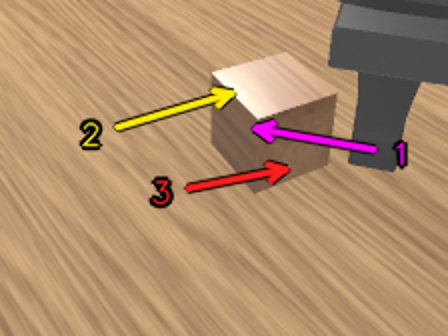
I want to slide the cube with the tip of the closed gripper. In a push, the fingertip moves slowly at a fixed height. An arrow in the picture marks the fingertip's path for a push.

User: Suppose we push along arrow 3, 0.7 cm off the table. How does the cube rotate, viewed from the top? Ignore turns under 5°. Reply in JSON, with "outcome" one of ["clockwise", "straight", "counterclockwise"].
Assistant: {"outcome": "counterclockwise"}
